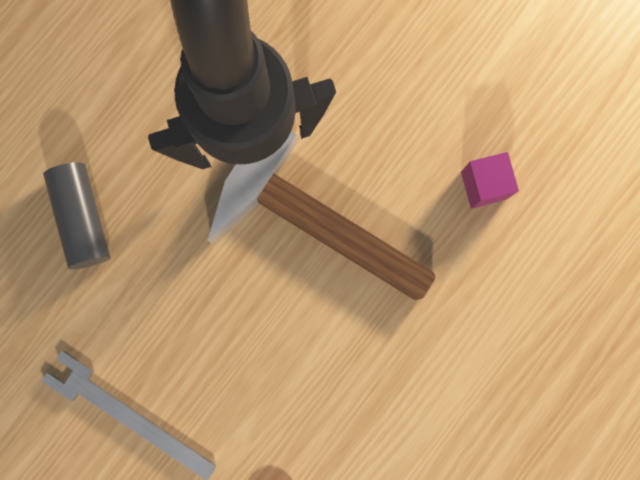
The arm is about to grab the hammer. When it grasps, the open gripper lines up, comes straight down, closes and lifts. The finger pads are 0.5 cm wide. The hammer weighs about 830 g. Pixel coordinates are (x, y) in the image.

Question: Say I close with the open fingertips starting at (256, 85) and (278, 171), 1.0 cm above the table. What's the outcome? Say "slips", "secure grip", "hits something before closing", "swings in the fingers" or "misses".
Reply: hits something before closing
